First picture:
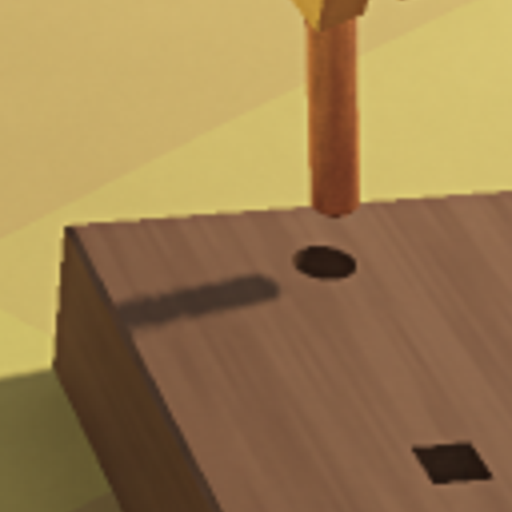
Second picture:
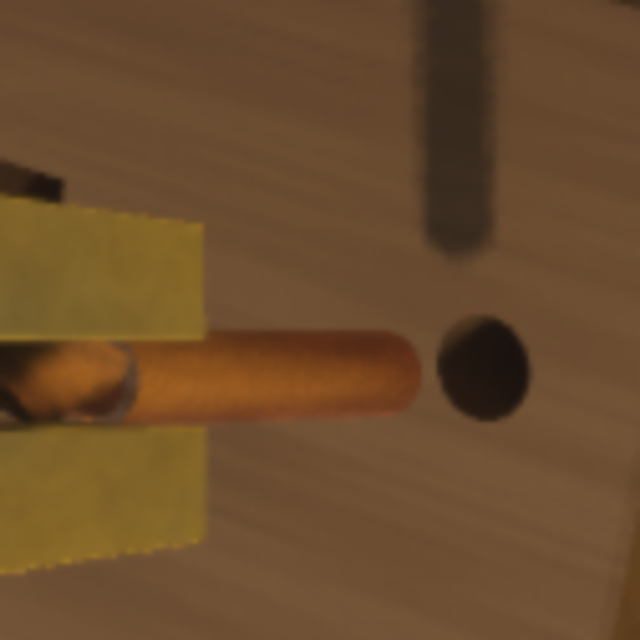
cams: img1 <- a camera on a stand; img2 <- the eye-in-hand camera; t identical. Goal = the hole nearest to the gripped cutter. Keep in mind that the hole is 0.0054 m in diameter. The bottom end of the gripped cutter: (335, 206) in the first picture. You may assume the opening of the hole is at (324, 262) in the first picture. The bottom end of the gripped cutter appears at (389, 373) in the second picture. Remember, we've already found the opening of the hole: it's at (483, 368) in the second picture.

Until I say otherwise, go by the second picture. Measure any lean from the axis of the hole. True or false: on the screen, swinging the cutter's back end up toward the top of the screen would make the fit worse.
True
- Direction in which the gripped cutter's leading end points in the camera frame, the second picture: [0.49, -0.09, 0.87]
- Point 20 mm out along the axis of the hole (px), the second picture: (259, 438)
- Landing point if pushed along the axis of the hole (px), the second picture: (457, 353)
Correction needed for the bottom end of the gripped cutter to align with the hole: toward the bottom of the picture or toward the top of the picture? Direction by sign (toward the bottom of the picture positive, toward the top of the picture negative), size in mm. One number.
1.1
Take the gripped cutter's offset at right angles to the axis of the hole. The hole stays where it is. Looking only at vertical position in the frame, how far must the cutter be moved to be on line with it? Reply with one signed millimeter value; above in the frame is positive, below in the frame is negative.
-1.1 mm
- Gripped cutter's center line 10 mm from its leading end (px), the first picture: (333, 104)
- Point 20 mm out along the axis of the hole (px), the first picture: (349, 52)
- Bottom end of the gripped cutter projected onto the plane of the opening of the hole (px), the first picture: (327, 273)
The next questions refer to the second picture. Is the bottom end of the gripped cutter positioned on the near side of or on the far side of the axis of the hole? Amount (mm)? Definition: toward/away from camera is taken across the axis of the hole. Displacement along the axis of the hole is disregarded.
Far side, 1.2 mm
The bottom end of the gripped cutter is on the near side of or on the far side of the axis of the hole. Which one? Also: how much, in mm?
Far side, 1.2 mm
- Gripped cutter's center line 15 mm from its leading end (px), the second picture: (210, 376)
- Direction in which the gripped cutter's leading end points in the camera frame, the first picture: [0.08, 0.86, 0.50]
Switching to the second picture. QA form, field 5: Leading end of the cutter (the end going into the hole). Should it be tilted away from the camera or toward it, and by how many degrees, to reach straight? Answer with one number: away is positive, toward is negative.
-2°
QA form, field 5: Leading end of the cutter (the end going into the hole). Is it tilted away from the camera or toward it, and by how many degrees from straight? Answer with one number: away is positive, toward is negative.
2°
